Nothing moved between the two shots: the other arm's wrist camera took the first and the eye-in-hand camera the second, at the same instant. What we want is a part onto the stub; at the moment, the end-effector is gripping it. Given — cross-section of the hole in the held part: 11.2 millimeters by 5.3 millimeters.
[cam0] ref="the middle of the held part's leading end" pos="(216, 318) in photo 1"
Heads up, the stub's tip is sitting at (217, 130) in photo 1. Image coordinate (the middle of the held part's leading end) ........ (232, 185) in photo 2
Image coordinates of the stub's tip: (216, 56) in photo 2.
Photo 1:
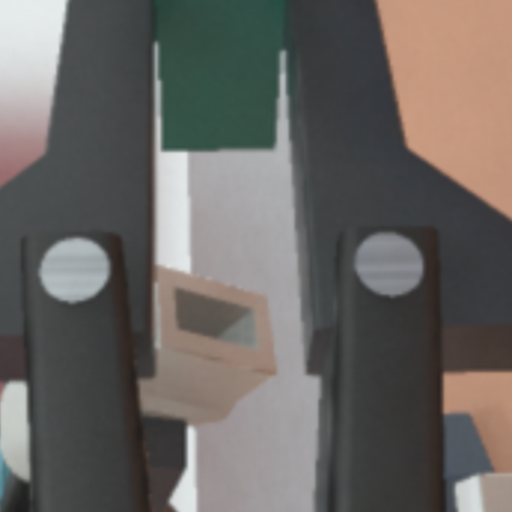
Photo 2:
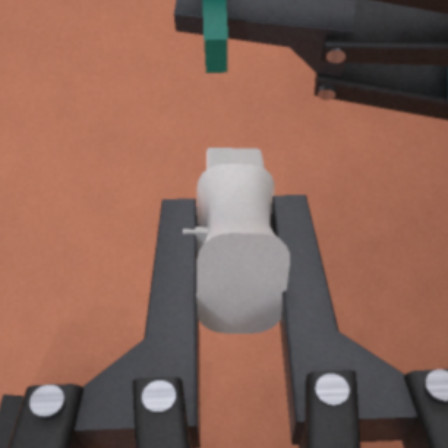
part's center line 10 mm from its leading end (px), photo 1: (167, 357)
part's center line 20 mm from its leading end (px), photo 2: (237, 240)
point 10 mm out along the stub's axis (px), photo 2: (217, 96)
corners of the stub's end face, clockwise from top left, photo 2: (203, 39), (227, 39), (227, 72), (205, 73)
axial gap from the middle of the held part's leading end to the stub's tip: 30.8 mm
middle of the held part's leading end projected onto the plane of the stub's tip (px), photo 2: (226, 56)
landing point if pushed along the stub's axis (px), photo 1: (218, 147)
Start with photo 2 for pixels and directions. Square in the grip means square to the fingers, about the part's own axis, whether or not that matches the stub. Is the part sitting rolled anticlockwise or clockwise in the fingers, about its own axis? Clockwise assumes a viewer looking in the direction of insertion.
clockwise
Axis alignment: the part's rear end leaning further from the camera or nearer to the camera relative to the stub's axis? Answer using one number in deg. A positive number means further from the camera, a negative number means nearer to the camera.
-35
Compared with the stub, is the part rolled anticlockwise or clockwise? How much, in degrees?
4° clockwise
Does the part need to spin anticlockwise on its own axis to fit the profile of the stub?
yes
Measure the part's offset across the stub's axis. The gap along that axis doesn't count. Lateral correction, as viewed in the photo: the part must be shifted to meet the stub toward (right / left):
Left
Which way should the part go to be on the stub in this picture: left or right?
left
